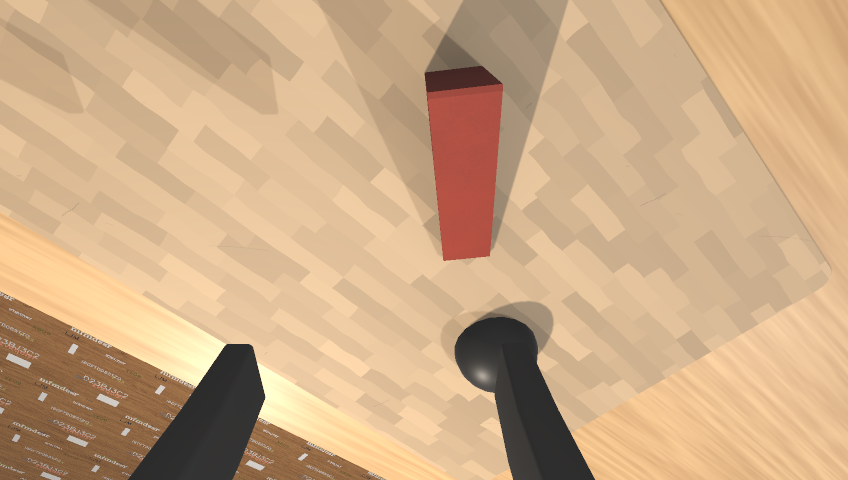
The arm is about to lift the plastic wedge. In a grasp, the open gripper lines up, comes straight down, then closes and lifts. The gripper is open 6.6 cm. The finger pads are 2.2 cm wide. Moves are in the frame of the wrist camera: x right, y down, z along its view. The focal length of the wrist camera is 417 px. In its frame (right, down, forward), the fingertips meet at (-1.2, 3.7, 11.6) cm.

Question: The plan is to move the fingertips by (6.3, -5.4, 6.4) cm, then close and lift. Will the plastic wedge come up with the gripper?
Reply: No.

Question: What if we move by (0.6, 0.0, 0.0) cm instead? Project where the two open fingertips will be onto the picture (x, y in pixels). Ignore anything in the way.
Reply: (282, 372) and (520, 370)

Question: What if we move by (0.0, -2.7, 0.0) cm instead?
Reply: (259, 275) and (497, 275)

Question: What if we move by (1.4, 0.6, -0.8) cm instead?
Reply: (300, 405) and (555, 403)

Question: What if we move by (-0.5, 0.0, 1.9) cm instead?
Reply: (267, 354) and (472, 353)

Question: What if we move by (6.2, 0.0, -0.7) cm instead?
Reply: (486, 381) and (737, 380)

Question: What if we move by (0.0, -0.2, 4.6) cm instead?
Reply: (306, 330) and (476, 329)

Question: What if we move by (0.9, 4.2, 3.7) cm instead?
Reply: (323, 455) and (503, 453)

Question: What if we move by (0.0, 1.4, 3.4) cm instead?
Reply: (297, 380) and (480, 379)
